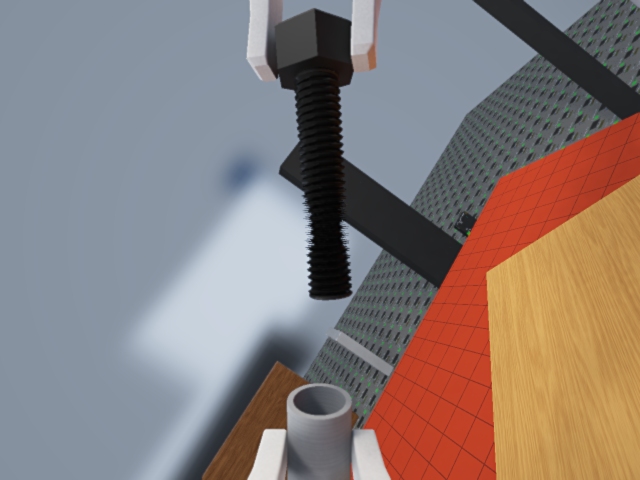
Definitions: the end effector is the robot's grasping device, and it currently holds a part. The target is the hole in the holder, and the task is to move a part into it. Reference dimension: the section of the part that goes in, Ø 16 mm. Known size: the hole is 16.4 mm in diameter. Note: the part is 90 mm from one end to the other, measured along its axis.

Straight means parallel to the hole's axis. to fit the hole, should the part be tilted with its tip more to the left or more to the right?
left

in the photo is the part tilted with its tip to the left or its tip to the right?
right

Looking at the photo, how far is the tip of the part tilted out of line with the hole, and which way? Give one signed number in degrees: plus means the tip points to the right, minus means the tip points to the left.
4°

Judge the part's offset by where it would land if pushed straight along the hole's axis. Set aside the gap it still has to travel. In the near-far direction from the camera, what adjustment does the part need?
Move it nearer the camera.

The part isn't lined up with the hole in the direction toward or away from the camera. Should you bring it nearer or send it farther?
Nearer

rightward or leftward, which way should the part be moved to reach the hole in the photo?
leftward

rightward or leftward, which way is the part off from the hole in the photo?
rightward
